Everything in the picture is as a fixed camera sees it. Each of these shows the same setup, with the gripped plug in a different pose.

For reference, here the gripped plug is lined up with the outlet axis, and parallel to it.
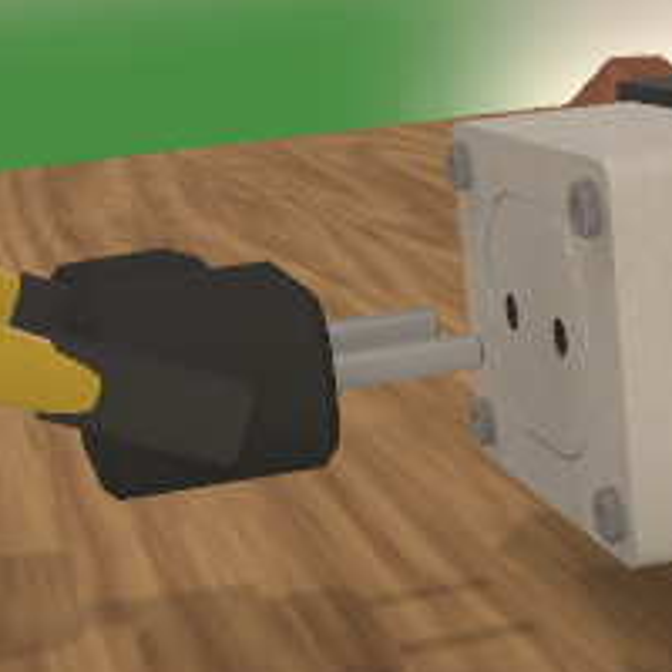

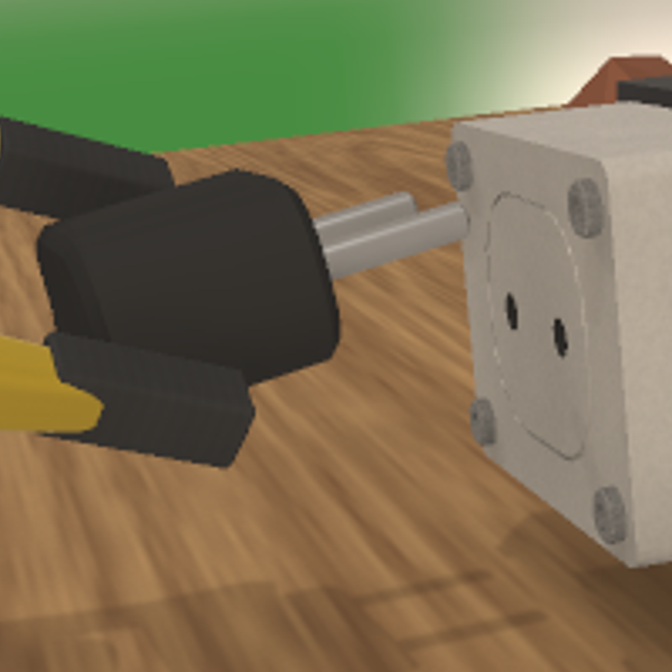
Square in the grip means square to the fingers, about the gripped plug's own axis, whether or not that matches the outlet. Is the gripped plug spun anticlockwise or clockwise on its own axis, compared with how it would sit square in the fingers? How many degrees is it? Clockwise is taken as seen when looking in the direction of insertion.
Anticlockwise, 26°
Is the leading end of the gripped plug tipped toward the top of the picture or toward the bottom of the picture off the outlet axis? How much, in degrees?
Up, 9°
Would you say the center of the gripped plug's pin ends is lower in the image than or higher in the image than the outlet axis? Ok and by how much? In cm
Higher, 1.49 cm
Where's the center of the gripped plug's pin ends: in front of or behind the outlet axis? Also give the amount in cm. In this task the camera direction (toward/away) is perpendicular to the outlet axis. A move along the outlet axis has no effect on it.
In front, 0.32 cm

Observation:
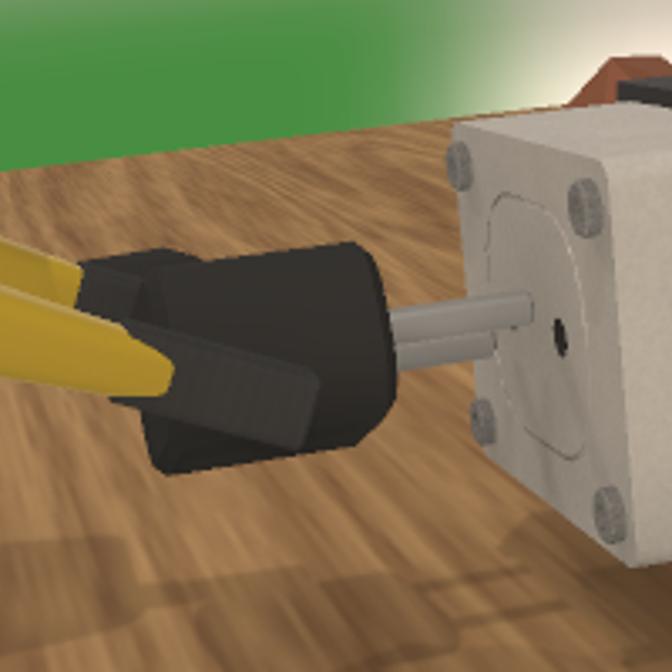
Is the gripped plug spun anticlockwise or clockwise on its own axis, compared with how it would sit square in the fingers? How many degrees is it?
Anticlockwise, 22°
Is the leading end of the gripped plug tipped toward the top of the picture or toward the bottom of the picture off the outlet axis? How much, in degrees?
0°
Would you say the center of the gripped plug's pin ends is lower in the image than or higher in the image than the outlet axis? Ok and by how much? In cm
Higher, 0.05 cm
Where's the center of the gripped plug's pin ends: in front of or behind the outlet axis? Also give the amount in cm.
Behind, 0.38 cm

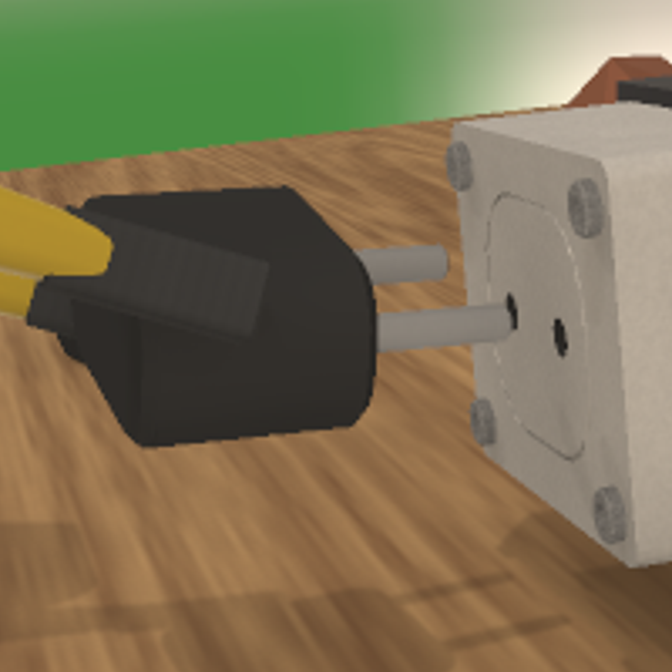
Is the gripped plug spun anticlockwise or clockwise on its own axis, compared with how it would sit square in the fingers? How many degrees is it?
Clockwise, 29°
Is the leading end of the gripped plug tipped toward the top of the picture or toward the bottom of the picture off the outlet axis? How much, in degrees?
Down, 3°
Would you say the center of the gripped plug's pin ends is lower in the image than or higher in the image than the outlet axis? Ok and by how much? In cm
Higher, 0.51 cm
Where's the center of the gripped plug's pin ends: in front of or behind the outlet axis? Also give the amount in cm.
In front, 0.19 cm

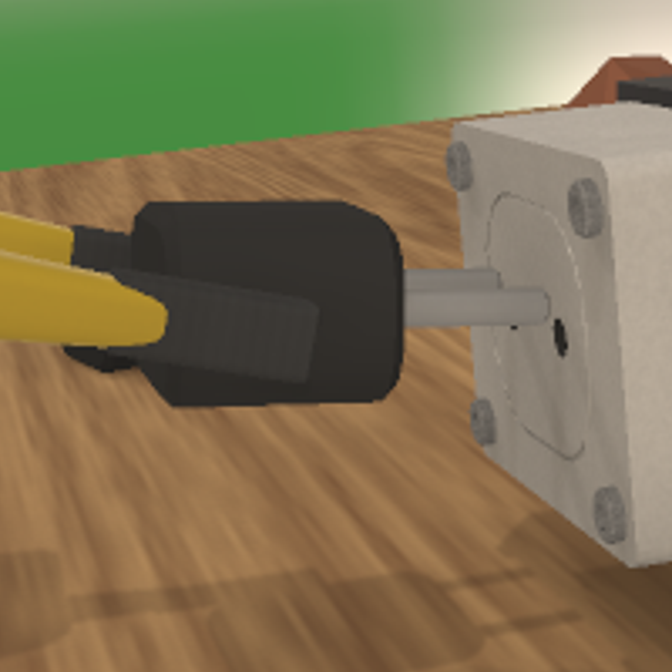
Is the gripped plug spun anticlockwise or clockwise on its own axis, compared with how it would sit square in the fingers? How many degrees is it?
0°
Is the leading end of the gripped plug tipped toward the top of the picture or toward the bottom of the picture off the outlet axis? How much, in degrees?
Down, 7°
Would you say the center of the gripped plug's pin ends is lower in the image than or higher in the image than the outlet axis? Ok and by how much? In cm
Higher, 0.38 cm
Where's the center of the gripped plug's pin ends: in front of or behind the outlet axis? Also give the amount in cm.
In front, 0.10 cm

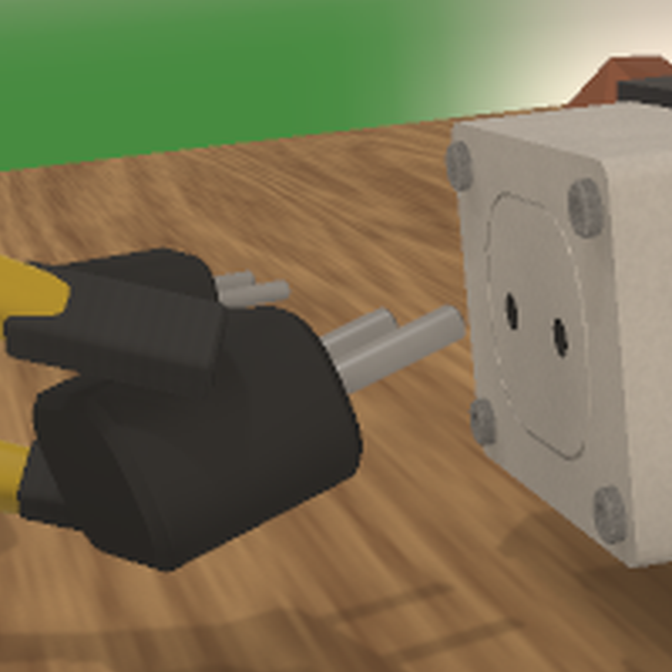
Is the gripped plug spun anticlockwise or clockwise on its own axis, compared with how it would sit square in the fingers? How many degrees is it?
Clockwise, 32°
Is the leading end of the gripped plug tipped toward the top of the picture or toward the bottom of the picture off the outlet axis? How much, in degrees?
Up, 17°
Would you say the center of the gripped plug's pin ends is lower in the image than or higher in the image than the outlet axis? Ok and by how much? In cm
Higher, 0.24 cm
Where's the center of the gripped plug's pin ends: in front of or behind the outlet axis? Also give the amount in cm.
Behind, 0.08 cm

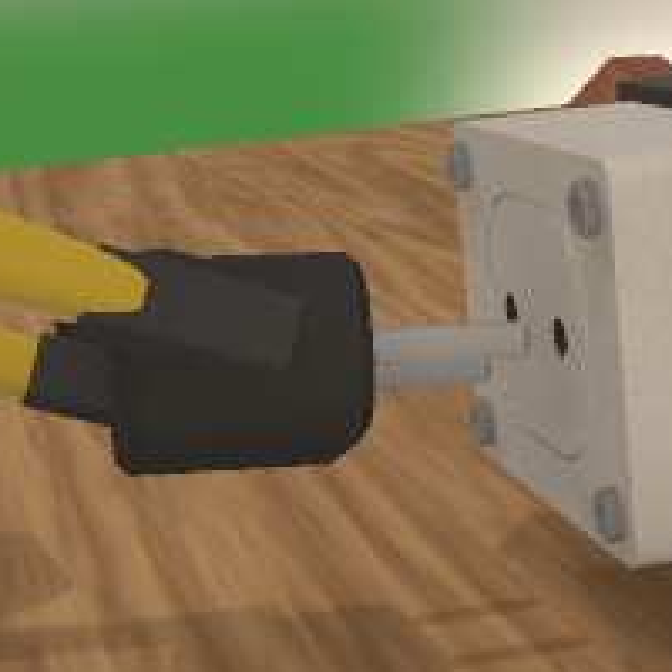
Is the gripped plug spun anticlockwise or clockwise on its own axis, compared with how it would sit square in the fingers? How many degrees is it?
Clockwise, 1°
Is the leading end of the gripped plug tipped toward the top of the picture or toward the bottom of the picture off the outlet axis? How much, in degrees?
Down, 6°
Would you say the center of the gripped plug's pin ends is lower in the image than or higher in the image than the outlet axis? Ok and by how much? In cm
Lower, 0.29 cm
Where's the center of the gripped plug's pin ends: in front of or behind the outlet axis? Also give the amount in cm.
In front, 0.90 cm

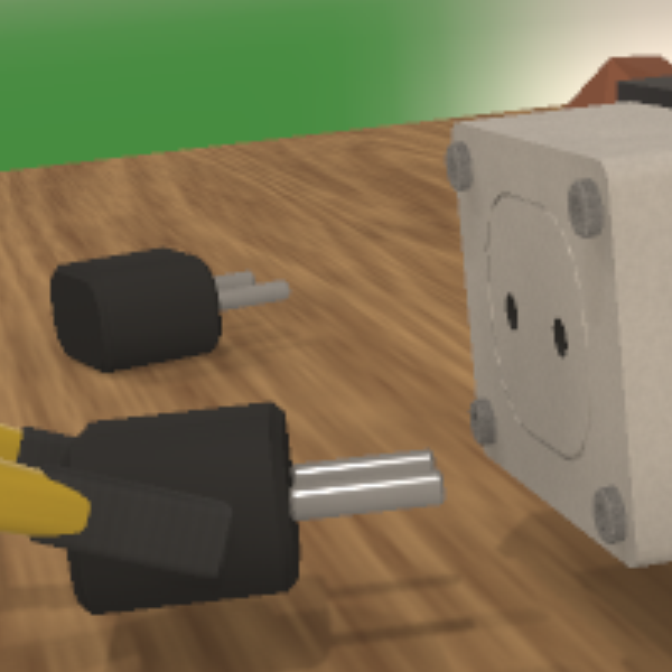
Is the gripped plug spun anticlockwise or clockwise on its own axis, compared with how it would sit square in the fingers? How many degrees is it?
0°
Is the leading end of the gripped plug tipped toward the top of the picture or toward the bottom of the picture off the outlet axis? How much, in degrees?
Down, 3°
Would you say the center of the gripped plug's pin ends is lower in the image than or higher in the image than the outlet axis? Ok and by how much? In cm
Lower, 1.66 cm
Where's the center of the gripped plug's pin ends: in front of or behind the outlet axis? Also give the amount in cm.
Behind, 1.28 cm
